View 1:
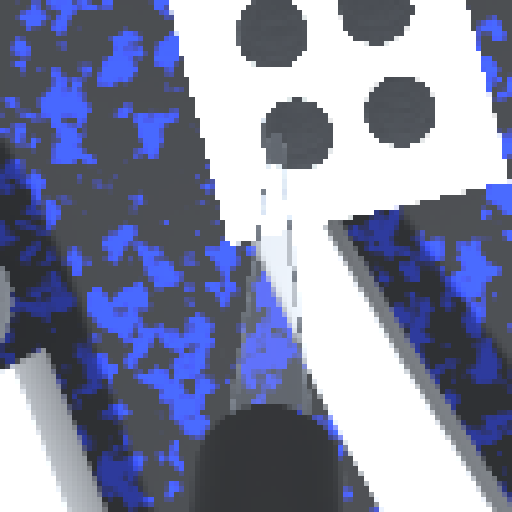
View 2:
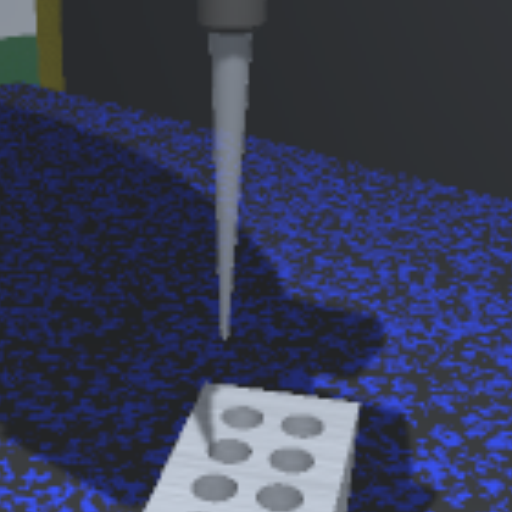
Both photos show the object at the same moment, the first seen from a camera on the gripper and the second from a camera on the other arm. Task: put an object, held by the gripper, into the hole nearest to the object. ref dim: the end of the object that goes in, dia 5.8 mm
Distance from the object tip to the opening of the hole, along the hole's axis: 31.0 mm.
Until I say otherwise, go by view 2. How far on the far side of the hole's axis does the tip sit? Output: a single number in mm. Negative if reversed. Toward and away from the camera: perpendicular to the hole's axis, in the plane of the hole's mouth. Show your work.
View 2: tip at (224, 337), hole at (214, 487)
View 1: tip at (276, 138), hole at (272, 33)
Let g be the gap along the axis, d the offset away from view 2's camera, and s the offset to the right in view 2
s ≈ 1.1 mm
In view 2 it looks 25.1 mm out along the axis: 0.8 g + 0.6 d = 25.1
In view 1 it looks 9.5 mm out along the axis: 0.33 g - 0.83 d - 0.45 s = 9.5
Solving: g = 31.1 mm, d = 0.3 mm
=> +0.3

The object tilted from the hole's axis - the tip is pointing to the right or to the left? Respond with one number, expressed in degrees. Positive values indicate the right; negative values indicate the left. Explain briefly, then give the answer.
Tip at (224, 337)
30 mm back along its center line: (228, 157)
If it were straight, that would be at (228, 157)
The difference has a component of 0.2 px to the right
At about 6.73 px/mm, that's 0.2 / 6.73 = 0.0 mm
Its back end leans asin(0.0 / 30) = 0° that way
=> 0
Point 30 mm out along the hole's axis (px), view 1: (267, 143)
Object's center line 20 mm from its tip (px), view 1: (273, 243)
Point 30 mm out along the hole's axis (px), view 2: (217, 344)
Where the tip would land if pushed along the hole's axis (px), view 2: (220, 486)
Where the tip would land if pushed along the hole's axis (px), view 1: (279, 25)
